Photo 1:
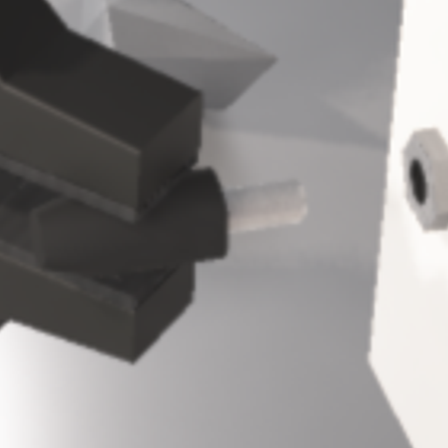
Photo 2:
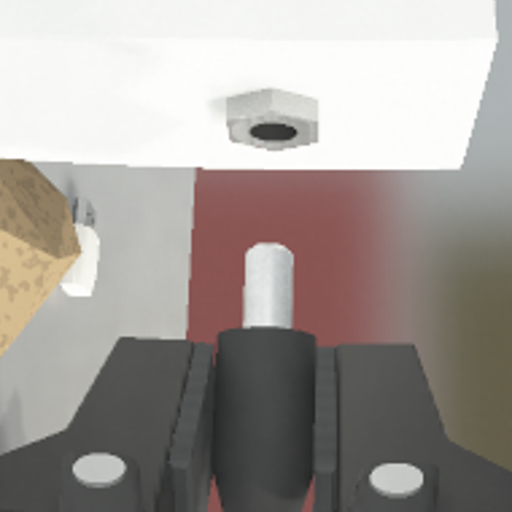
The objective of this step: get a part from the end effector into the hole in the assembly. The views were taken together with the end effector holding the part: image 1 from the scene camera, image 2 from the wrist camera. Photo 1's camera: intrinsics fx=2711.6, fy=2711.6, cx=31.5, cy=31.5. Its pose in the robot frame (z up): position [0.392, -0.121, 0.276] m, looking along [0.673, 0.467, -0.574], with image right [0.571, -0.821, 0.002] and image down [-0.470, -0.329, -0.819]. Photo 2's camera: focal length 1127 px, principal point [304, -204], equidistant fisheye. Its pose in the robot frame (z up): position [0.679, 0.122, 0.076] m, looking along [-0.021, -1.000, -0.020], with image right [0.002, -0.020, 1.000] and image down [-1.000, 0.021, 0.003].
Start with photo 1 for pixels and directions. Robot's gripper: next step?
It's lined up and straight, so push it straight in.
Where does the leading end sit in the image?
[302, 199]
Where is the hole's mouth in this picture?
[418, 181]
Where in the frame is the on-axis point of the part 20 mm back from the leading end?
[144, 223]
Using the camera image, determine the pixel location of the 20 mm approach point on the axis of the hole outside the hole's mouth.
[263, 205]
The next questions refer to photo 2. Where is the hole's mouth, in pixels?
[273, 132]
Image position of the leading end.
[269, 248]
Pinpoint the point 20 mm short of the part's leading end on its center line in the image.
[264, 414]
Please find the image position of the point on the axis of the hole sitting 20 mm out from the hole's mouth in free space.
[268, 288]
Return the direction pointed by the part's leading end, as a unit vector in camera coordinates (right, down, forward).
[0.02, -0.76, 0.65]
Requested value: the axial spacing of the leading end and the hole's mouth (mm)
15
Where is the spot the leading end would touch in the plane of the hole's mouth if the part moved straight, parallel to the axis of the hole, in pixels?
[273, 132]
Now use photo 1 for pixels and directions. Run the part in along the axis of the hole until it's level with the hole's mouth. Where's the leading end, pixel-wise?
[418, 181]
